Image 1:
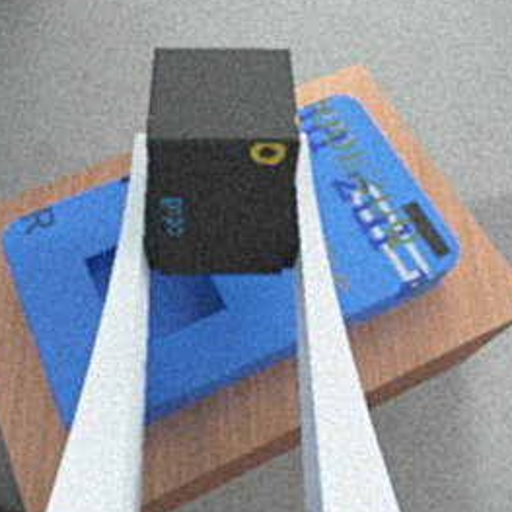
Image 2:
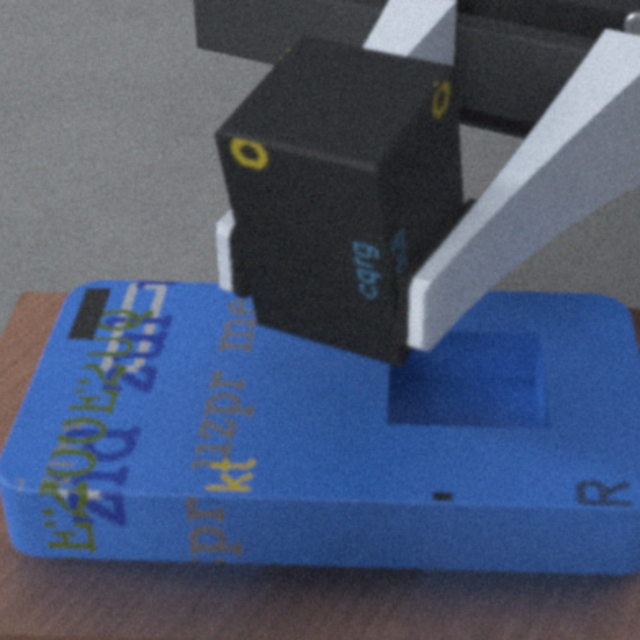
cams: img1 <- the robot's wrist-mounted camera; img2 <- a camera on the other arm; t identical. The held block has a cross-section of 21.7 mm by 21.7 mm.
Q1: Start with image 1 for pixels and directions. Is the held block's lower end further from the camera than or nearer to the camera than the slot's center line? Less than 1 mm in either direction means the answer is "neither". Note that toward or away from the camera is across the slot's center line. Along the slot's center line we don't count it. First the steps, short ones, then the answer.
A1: Image 1: bottom at (220, 229), slot at (154, 283)
Image 2: bottom at (364, 295), slot at (467, 376)
Let g be the gap along the axis, d the offset away from image 1's camera, and s the offset to the right in image 1
s ≈ 14.3 mm
In image 1 it looks 6.5 mm out along the axis: 0.38 g + 0.92 d - 0.13 s = 6.5
In image 2 it looks 10.3 mm out along the axis: 0.8 g - 0.59 d + 0.14 s = 10.3
Solving: g = 13.1 mm, d = 3.7 mm
=> further
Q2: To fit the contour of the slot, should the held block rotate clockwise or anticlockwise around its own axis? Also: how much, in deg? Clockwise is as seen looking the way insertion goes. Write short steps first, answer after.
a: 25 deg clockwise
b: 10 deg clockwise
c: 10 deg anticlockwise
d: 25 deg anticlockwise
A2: Across its bottom, its midline runs from (166, 229) to (275, 229)
Matched to the slot, that would run from (170, 247) to (268, 211)
So it's rolled about 25° clockwise
=> d
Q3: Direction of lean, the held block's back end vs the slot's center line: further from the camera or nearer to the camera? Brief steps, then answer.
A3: If it were straight, the held block would be seen about 26° from end-on
It's seen about 38° from end-on
Its back end leans 38 - 26 = 12° further from the camera, so its bottom points nearer to the camera
=> further
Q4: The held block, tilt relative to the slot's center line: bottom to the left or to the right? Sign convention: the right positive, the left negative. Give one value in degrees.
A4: -2
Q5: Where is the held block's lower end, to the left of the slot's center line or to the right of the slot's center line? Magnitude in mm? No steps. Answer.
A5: 14.3 mm right
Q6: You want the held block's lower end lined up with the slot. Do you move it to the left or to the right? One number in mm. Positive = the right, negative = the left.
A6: -14.3
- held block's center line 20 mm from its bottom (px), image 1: (221, 154)
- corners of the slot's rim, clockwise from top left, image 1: (83, 259), (182, 218), (227, 308), (122, 355)
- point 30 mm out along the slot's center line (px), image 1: (136, 215)
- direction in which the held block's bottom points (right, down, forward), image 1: [-0.02, 0.63, 0.78]
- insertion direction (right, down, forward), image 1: [0.00, 0.45, 0.89]
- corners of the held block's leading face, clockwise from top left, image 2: (333, 231), (463, 265), (399, 366), (263, 326)
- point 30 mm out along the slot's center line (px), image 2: (478, 193)
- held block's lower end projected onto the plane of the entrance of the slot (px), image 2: (364, 371)
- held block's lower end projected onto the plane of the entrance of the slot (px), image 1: (220, 257)
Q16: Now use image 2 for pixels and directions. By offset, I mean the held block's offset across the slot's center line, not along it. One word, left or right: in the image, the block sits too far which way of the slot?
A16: left
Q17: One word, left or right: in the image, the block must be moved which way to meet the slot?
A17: right
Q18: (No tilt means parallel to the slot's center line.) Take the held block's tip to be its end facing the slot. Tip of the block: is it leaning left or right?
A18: Right.
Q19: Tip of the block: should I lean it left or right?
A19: Left.
